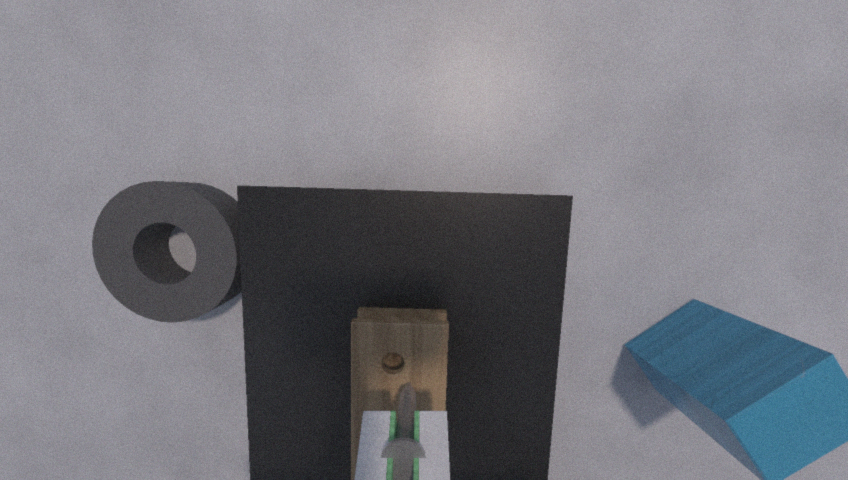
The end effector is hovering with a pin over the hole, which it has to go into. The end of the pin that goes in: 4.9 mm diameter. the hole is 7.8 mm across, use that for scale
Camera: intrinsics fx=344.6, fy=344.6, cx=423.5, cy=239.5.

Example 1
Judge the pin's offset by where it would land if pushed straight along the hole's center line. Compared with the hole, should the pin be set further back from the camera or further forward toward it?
Further forward
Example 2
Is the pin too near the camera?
No
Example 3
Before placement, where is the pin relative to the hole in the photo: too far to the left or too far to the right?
It's too far to the right.
